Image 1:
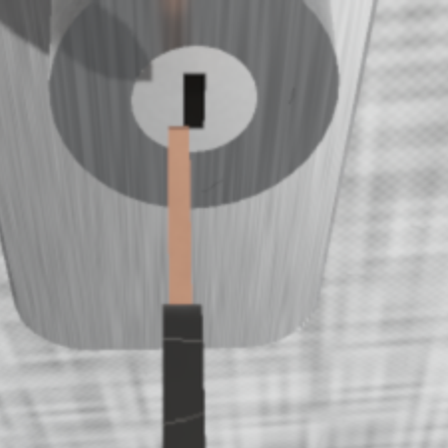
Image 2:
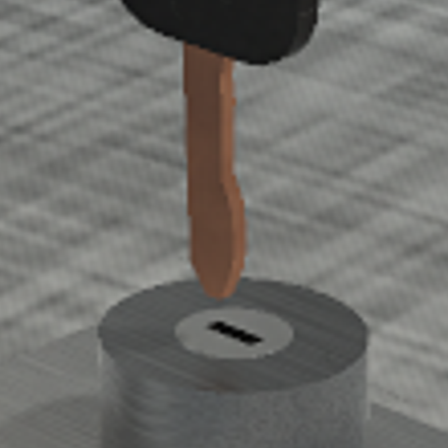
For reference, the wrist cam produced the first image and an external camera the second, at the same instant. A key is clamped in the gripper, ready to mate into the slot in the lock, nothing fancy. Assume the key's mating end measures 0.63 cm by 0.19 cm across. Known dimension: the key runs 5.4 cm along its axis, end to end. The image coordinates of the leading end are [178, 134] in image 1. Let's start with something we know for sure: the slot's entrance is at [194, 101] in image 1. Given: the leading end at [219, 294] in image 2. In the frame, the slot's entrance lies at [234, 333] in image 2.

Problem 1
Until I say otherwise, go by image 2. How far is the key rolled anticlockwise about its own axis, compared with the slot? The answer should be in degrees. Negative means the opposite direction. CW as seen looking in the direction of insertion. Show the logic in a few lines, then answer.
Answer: Across its leading end, its midline runs from [212, 291] to [226, 296]
Matched to the slot, that would run from [212, 291] to [226, 296]
So it's rolled about 0°
=> 0

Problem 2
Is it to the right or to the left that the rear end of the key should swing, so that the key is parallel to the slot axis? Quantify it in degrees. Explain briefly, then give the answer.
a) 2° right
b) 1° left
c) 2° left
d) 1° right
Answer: Leading end at [219, 294]
30 mm back along its center line: [211, 20]
If it were straight, that would be at [219, 21]
The difference has a component of 8.2 px to the left
At about 10.06 px/mm, that's 8.2 / 10.06 = 0.8 mm
Its rear end leans asin(0.8 / 30) = 2° that way, so its leading end points to the right
=> a

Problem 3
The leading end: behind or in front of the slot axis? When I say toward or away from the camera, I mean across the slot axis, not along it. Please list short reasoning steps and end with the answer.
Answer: Image 2: leading end at [219, 294], slot at [234, 333]
Image 1: leading end at [178, 134], slot at [194, 101]
Let g be the gap along the axis, d the offset away from image 2's camera, and s the offset to the right in image 2
s ≈ -1.5 mm
In image 2 it looks 4.0 mm out along the axis: 0.9 g + 0.43 d = 4.0
In image 1 it looks 2.7 mm out along the axis: 0.66 g - 0.48 d + 0.58 s = 2.7
Solving: g = 4.8 mm, d = -0.8 mm
=> in front
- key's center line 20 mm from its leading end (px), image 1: [179, 301]
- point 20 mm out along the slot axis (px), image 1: [200, 264]
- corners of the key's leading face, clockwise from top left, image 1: [168, 126], [188, 126], [188, 142], [168, 142]
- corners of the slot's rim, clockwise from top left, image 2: [204, 327], [218, 320], [264, 339], [250, 346]
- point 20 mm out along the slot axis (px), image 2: [234, 156]
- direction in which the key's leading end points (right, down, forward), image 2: [-0.05, 0.85, 0.53]
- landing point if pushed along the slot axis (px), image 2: [219, 336]
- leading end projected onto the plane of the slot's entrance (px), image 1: [177, 97]
